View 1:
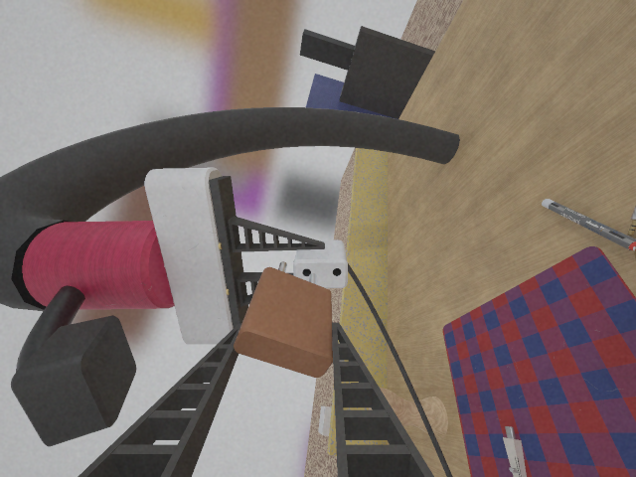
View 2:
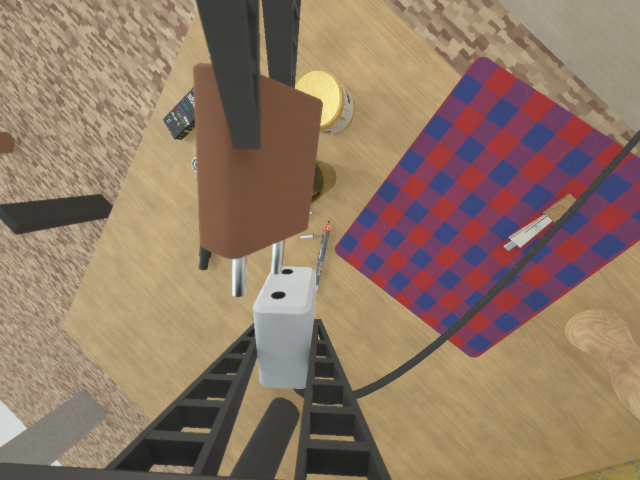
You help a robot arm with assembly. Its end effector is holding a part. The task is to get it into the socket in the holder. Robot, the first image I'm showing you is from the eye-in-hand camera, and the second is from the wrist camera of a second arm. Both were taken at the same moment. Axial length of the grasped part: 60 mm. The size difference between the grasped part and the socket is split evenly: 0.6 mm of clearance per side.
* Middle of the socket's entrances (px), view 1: (321, 272)
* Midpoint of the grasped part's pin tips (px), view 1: (298, 270)
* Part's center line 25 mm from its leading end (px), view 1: (293, 297)
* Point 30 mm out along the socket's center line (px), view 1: (321, 298)
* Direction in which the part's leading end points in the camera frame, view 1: [0.02, -0.45, 0.89]
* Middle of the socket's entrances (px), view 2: (283, 282)
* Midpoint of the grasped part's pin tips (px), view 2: (259, 282)
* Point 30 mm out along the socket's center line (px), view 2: (280, 210)
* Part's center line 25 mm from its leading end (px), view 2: (263, 213)
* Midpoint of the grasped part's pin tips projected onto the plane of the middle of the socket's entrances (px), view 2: (260, 300)
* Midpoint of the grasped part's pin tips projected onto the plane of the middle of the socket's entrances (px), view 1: (299, 264)
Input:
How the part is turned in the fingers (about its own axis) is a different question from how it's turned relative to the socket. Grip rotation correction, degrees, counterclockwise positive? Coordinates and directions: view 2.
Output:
+26°
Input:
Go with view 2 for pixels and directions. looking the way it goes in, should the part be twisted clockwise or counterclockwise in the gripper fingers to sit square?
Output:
counterclockwise
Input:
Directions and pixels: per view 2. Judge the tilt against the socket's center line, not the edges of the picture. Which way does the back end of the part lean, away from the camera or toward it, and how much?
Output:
Toward the camera, 2 degrees.
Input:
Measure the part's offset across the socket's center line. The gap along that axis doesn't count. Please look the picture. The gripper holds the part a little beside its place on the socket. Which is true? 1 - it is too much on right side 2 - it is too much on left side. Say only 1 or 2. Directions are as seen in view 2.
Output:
2
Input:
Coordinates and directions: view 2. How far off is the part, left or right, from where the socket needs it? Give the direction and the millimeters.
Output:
8.8 mm left
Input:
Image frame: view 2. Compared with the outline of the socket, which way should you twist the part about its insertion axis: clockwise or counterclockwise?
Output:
Twist it counterclockwise.
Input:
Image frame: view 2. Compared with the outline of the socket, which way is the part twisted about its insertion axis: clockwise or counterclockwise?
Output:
It's twisted clockwise.
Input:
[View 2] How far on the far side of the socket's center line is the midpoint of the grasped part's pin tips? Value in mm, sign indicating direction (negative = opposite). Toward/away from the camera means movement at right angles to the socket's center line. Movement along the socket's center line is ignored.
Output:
-11.9
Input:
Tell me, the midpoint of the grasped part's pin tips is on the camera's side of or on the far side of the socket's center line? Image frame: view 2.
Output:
Camera's side
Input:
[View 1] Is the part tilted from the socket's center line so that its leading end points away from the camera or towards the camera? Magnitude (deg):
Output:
7° towards
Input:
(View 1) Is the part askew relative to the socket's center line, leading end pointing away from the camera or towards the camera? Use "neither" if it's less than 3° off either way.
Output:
Towards
